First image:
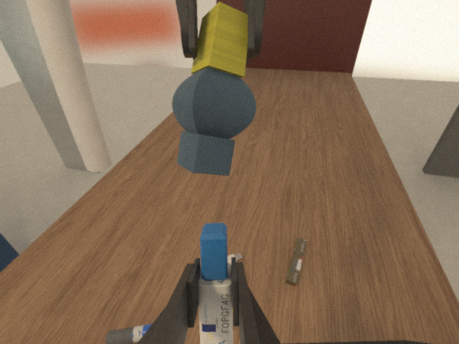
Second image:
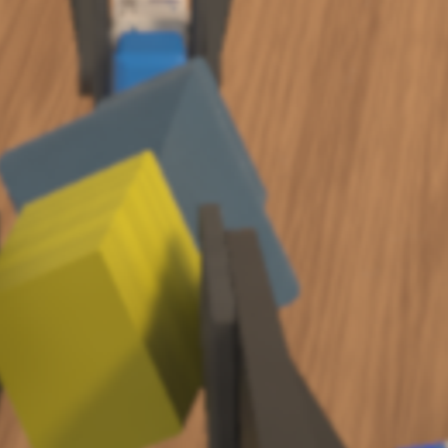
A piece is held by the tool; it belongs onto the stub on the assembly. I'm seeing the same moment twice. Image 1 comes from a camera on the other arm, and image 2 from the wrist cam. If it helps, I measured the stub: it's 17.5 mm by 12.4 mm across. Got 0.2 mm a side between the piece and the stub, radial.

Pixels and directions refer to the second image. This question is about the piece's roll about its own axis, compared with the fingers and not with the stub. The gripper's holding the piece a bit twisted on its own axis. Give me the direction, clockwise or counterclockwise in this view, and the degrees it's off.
Counterclockwise, 25°
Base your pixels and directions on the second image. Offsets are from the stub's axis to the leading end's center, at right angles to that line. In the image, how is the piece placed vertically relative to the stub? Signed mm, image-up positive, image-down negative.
+1.4 mm
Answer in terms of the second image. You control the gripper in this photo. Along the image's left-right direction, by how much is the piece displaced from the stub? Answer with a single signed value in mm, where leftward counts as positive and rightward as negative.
-4.7 mm
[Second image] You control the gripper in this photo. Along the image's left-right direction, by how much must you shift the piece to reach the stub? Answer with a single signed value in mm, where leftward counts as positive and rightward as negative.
+4.7 mm
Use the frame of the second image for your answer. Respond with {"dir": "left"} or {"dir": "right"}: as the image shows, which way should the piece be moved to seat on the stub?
{"dir": "left"}
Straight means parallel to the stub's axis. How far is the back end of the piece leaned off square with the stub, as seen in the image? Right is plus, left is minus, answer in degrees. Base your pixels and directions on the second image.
-11°
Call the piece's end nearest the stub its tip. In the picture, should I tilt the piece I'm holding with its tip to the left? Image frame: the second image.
Yes
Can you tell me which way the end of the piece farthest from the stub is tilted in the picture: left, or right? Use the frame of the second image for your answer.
Left
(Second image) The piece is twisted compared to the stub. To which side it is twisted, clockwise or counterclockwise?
Counterclockwise
